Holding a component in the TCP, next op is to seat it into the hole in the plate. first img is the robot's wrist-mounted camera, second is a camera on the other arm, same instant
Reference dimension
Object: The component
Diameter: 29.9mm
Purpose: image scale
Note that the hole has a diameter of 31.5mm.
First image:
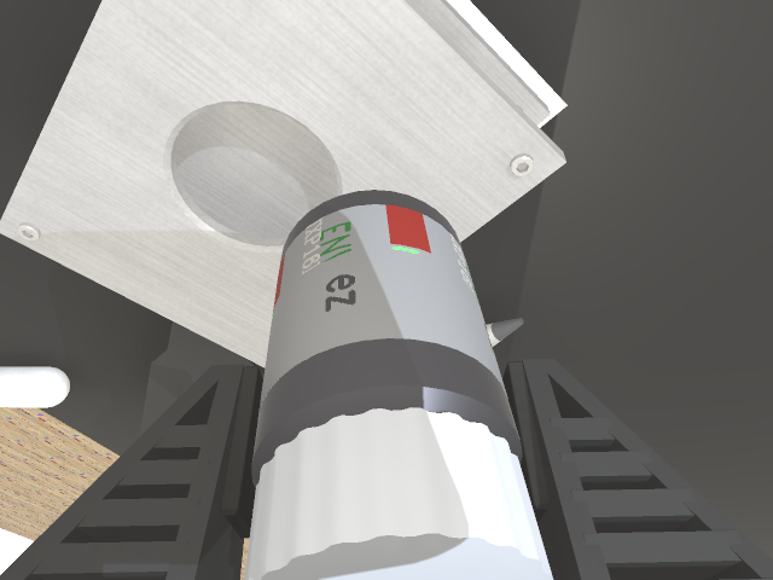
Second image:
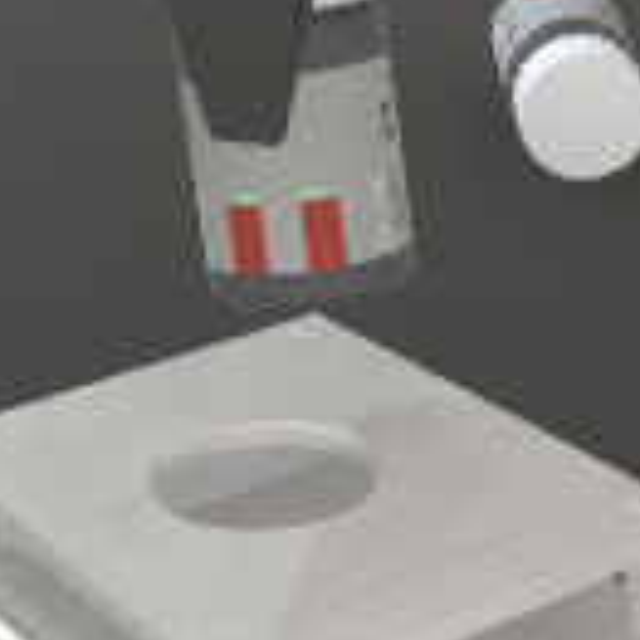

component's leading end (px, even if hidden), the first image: (372, 264)
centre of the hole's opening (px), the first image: (254, 186)
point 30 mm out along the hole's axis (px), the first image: (211, 300)
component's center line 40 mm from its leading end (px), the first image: (388, 476)
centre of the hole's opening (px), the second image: (265, 472)
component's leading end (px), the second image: (314, 288)
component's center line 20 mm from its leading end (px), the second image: (296, 154)
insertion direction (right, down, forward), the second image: [0.10, 0.88, 0.47]
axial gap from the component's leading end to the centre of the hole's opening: 18.3 mm
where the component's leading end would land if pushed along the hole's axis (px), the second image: (321, 402)
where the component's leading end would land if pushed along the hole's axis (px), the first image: (378, 199)
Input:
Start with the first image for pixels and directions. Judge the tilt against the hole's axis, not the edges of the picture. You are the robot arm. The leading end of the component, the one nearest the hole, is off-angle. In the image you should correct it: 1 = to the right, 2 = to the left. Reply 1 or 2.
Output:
1
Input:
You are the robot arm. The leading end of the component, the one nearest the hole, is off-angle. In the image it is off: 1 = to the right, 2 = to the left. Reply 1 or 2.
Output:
2
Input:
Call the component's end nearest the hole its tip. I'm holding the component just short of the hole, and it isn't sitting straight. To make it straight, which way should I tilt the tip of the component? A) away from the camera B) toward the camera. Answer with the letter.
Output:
B
